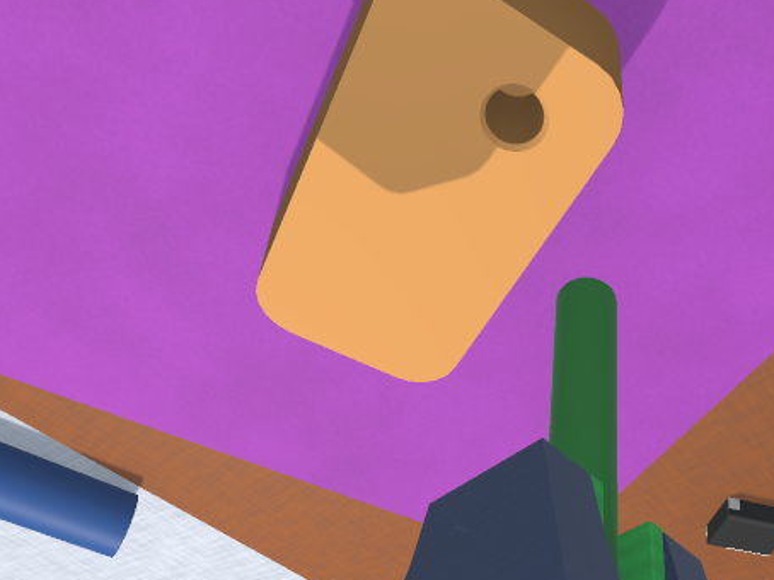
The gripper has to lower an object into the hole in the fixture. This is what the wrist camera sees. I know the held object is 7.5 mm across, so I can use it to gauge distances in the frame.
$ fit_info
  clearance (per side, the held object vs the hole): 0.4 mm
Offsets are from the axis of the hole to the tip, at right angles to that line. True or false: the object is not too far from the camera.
False
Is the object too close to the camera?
No.
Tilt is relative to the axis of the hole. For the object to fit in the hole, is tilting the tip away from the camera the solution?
No
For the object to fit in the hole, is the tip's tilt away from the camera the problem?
Yes
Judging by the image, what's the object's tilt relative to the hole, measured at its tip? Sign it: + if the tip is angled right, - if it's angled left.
2°
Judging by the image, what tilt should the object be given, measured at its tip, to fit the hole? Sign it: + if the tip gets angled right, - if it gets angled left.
-2°
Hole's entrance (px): (514, 118)
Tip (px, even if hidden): (586, 298)
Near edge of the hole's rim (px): (514, 89)
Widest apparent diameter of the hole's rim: 60 px
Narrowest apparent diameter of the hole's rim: 57 px
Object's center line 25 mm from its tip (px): (582, 449)
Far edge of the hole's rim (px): (514, 147)
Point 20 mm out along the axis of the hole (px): (509, 209)
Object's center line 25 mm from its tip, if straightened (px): (588, 454)
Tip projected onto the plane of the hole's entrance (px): (584, 144)
